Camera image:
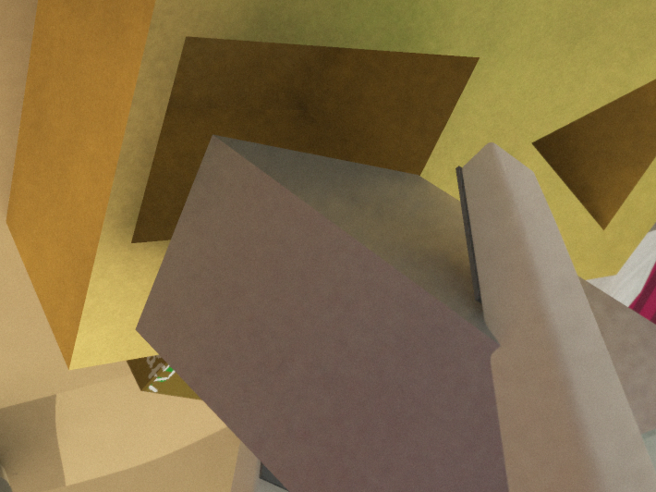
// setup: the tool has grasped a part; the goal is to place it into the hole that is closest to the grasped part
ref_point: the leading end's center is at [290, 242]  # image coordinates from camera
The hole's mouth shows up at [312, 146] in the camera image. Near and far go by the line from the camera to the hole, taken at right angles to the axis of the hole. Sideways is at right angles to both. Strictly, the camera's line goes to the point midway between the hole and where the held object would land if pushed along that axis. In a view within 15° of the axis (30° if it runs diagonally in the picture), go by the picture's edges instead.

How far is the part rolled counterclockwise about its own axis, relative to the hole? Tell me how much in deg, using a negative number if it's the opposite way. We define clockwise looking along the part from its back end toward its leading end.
-14.2
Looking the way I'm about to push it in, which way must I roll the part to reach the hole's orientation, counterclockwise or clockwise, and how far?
Counterclockwise, 14.2°.
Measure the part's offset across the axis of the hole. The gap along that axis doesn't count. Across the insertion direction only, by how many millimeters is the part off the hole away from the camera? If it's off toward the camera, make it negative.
+10.8 mm
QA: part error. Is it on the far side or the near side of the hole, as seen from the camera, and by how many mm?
Far side, 10.8 mm
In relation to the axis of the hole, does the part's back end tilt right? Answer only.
Yes
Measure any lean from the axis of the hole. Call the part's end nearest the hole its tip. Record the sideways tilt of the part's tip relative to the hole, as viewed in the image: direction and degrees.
Left, 13.5°
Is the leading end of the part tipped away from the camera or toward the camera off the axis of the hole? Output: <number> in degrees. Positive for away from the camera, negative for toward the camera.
1.1
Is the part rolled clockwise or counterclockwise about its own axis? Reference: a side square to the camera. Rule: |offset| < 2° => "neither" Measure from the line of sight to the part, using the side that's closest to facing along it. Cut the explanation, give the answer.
Counterclockwise
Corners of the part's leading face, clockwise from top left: [212, 136], [414, 175], [345, 318], [136, 326]
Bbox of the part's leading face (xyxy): [136, 136, 414, 326]
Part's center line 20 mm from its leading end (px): [359, 297]
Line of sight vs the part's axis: 52.7°
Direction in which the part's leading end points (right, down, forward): [-0.66, -0.51, 0.55]
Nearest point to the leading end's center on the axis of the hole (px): [330, 168]
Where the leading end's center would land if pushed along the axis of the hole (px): [274, 220]
